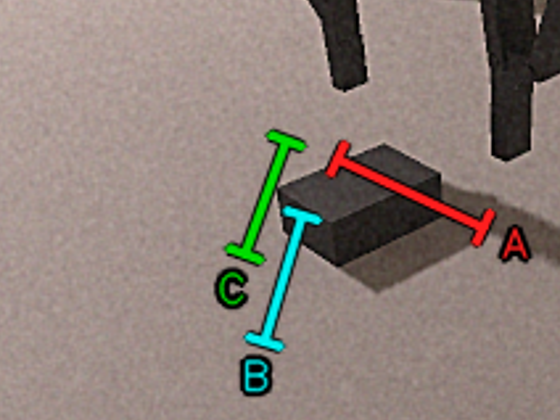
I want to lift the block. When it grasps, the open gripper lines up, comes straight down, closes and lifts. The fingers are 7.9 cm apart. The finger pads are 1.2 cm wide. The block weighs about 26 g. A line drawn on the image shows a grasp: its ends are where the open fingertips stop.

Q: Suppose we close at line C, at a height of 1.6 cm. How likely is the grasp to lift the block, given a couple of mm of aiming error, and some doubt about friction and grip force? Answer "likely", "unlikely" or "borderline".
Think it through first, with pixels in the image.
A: Open fingertips: (286, 140) and (244, 254)
Way in: clear.
The fingers overlap it by 0.2 cm from their tips.
They meet a corner or a slope.
That's too steep for friction to hold.
Answer: unlikely
